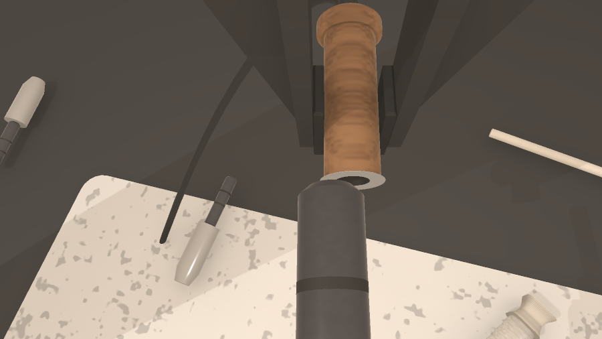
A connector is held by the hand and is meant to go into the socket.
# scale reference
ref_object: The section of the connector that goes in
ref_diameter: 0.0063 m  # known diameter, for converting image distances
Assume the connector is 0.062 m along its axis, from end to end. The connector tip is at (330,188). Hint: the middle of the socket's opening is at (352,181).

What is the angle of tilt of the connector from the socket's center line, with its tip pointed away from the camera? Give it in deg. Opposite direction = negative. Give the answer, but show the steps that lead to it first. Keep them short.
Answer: Tip at (330,188)
10 mm back along its center line: (332,294)
If it were straight, that would be at (331,295)
The difference has a component of 0.6 px towards the camera
At about 0.54 px/mm, that's 0.6 / 0.54 = 1.1 mm
Its rear end leans asin(1.1 / 10) = 6° that way, so its tip points away from the camera
Answer: 6
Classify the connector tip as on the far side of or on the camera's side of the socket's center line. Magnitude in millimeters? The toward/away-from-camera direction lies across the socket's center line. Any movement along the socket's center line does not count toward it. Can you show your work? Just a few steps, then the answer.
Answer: Tip at (330,188), socket at (352,181)
Gap along the axis ≈ 12.1 mm
Pushed straight in, it lands at (330,77)
Its miss has a component of 95.5 px towards the camera
Scale that way ≈ 2.53 px/mm
Offset = 95.5 / 2.53 = 37.7 mm
Answer: camera's side, 37.7 mm
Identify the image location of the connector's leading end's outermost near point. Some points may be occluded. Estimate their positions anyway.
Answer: (329,179)
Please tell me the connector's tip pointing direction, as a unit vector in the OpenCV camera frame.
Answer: [-0.01, -0.92, 0.39]
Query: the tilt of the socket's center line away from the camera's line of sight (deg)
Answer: 73°
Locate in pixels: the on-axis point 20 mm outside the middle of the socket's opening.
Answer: (354,290)
